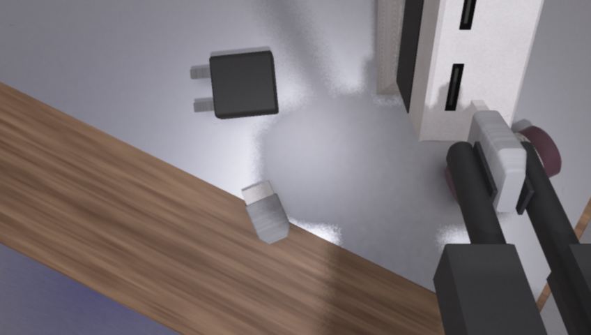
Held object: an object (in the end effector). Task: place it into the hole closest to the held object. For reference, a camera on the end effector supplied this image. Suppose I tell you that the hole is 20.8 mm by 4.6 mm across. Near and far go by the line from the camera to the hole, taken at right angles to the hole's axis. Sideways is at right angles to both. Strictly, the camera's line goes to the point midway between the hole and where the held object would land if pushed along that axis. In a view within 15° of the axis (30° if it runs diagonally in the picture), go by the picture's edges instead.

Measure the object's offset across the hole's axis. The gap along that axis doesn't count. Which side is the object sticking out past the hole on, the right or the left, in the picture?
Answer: left

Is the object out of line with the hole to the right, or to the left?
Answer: left

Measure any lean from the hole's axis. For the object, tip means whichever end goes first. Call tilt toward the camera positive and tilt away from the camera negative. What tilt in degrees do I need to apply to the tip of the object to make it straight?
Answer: -2°

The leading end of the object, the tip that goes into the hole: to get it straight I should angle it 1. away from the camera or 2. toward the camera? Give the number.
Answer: 1

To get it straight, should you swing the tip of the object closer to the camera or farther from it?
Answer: farther
